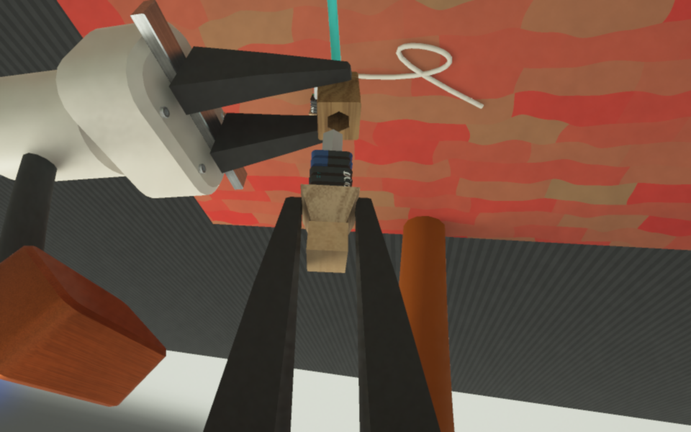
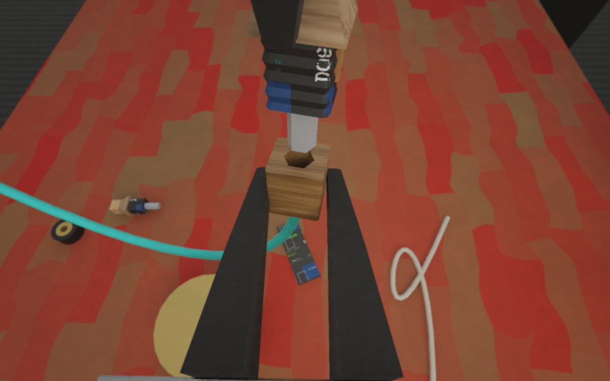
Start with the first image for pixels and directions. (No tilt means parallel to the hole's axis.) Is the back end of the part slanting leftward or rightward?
It slants leftward.
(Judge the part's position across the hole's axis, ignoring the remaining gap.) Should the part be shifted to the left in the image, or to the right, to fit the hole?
It should be shifted to the right.
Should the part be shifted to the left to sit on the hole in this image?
No
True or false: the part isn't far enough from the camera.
False
